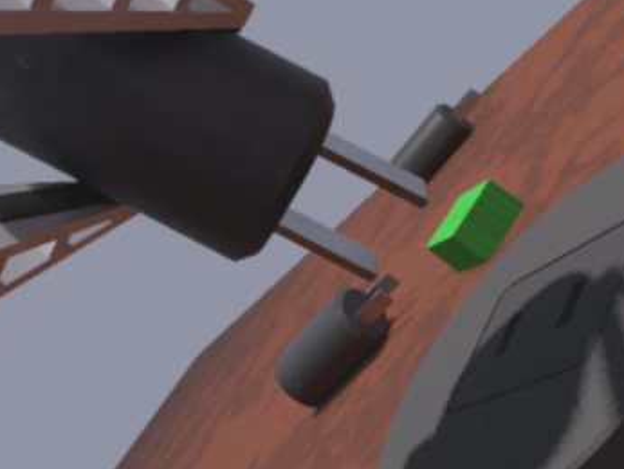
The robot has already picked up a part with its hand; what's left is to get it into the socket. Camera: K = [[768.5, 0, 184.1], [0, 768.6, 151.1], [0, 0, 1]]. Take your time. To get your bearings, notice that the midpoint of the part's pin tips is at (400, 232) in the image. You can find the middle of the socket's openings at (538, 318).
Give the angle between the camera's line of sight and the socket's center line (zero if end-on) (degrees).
71°
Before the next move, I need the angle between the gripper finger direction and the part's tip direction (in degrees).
61°
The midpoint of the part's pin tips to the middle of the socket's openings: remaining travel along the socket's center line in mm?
20 mm
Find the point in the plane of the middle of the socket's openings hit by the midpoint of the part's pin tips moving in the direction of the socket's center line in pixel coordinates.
(523, 324)
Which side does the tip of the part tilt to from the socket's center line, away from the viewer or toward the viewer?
Away
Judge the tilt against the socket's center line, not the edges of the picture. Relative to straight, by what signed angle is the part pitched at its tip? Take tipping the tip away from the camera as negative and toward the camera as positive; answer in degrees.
-7°
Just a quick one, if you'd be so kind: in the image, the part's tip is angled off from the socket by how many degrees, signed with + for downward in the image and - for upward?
-9°
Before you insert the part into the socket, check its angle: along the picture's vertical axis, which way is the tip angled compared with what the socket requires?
Up
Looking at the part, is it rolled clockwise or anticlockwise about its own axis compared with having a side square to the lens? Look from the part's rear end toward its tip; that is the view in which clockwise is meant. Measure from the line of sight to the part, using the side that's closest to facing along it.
Clockwise
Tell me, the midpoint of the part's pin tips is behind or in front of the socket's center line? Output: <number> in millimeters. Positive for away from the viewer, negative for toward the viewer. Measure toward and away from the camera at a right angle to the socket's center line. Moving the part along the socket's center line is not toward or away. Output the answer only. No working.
3
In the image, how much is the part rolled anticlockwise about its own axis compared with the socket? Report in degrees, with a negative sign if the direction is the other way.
34
